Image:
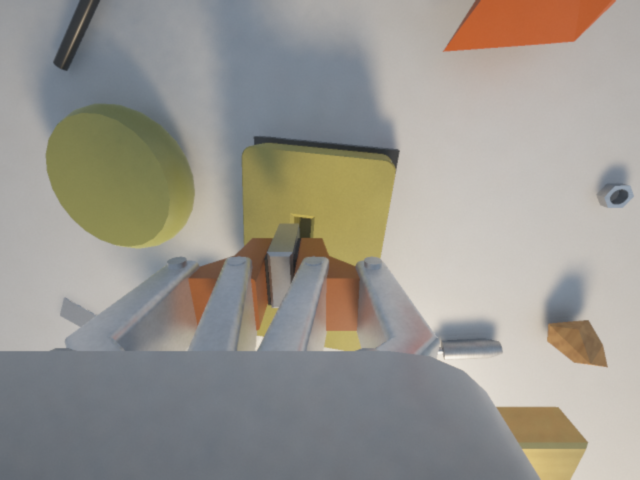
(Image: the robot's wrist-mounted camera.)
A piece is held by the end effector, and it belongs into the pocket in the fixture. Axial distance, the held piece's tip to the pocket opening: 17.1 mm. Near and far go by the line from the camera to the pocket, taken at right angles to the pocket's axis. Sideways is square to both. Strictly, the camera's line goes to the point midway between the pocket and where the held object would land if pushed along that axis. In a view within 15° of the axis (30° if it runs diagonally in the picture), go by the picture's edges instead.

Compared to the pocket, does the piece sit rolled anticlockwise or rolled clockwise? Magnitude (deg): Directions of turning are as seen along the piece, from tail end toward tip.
anticlockwise, 5°
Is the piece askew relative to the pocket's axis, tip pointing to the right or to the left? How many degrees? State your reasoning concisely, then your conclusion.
Tip at (290,245)
20 mm back along its center line: (284,270)
If it were straight, that would be at (274,270)
The difference has a component of 8.2 px to the right
At about 3.21 px/mm, that's 8.2 / 3.21 = 2.6 mm
Its tail end leans asin(2.6 / 20) = 7° that way, so its tip points to the left
Answer: left, 7°
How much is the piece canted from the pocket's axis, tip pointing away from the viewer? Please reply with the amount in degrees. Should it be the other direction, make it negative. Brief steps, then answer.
If it were straight, the piece would be seen about 27° from end-on
It's seen about 23° from end-on
Its tail end leans 27 - 23 = 4° toward the viewer, so its tip points away from the viewer
Answer: +4
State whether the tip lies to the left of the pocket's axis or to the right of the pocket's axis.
left
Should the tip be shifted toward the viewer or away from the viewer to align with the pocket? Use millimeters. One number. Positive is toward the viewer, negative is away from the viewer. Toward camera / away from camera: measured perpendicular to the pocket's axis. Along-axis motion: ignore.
-3.2
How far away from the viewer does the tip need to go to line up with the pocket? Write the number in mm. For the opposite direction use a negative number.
+3.2
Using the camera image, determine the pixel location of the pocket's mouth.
(301,239)
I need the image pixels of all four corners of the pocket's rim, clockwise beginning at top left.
(293,217), (311,219), (308,259), (291,257)
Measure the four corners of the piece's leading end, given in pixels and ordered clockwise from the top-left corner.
(282,224), (296,224), (298,265), (284,265)
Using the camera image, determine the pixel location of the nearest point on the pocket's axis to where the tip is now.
(291,255)
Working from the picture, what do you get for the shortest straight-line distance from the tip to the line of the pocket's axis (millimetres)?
3.9 mm
